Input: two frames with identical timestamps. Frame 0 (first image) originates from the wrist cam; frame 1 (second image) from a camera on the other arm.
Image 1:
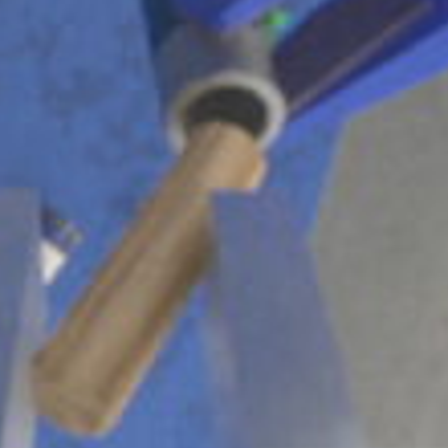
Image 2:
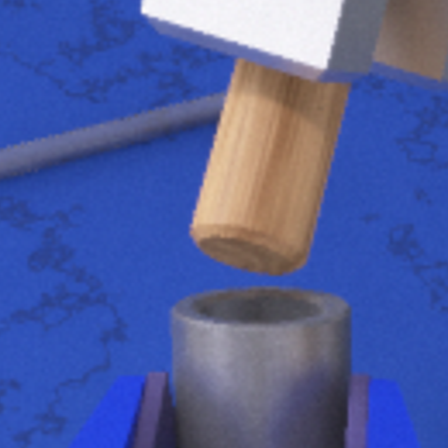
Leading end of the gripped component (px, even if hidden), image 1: (228, 153)
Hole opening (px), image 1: (223, 123)
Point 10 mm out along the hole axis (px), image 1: (234, 163)
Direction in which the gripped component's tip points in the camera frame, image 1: [0.45, -0.67, 0.59]
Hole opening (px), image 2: (262, 305)
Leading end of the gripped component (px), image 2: (246, 256)
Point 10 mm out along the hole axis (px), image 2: (260, 215)
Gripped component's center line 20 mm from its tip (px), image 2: (288, 94)
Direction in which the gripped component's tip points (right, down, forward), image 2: [-0.21, 0.95, -0.24]
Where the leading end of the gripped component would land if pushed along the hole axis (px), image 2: (247, 303)
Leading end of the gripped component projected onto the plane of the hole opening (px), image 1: (222, 131)
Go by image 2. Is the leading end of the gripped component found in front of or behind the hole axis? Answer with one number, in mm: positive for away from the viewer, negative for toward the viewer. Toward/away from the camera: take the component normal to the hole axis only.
0.9
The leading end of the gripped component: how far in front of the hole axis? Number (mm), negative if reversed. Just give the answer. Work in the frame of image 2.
-0.9
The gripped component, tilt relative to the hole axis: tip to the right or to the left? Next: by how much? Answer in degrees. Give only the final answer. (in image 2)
Left, 14.6°
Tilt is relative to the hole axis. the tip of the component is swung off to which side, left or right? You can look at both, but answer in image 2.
left
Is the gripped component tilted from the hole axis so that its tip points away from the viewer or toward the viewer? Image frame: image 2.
Toward
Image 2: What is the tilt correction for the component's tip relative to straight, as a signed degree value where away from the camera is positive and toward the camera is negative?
+28.7°
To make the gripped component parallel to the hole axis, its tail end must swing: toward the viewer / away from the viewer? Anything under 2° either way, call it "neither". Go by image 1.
Away
